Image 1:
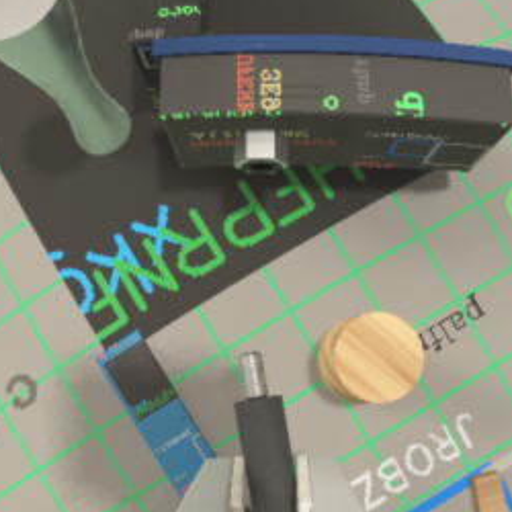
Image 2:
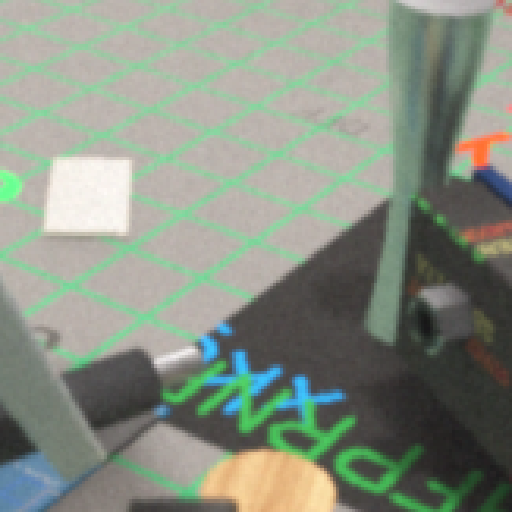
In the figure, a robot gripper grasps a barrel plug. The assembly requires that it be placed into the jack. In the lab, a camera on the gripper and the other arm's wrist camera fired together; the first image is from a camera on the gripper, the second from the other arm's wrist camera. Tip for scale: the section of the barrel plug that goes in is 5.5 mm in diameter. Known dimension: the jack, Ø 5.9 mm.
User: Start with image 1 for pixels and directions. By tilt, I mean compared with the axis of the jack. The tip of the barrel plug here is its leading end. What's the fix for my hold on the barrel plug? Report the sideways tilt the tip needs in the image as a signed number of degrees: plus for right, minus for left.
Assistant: 9.5°

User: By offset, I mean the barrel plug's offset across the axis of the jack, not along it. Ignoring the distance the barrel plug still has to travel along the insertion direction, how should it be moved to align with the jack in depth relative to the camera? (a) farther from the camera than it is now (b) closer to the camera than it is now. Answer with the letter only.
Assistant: a

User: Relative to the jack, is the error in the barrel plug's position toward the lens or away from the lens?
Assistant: Toward the lens

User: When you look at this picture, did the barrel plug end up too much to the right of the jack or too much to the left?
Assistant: left

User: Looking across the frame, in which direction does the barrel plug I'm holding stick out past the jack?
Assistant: To the left.
